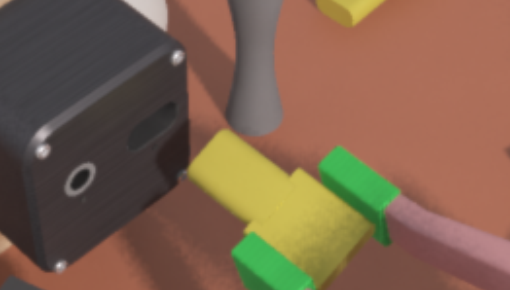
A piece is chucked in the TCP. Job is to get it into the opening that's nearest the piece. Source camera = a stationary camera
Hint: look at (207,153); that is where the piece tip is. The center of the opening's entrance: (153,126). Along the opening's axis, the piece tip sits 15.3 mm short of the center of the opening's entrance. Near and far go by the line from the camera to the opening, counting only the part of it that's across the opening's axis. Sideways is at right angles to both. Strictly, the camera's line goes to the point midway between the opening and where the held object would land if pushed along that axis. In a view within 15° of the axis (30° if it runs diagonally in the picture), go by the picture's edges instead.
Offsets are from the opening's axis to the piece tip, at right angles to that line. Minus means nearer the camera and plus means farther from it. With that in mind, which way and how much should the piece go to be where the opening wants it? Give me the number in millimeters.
-5 mm

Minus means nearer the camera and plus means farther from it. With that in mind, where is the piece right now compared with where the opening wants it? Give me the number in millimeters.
+5 mm

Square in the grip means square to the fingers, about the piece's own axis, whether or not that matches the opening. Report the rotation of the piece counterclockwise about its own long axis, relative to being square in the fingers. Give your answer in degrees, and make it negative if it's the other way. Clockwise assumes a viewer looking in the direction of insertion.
5

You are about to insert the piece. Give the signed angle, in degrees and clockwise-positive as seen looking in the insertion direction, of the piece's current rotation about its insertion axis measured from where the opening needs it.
-19°

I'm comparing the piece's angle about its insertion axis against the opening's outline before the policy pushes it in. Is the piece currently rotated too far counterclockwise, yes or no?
Yes.

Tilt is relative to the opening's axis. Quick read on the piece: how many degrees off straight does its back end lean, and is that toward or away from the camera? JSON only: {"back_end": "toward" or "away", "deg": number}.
{"back_end": "away", "deg": 9}

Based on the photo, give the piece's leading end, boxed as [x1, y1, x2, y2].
[186, 129, 227, 177]

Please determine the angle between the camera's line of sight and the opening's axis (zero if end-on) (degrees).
59°

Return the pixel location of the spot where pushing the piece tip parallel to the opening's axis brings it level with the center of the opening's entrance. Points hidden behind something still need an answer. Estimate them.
(168,122)

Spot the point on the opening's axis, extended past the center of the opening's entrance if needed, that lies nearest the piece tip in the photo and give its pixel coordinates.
(192,158)
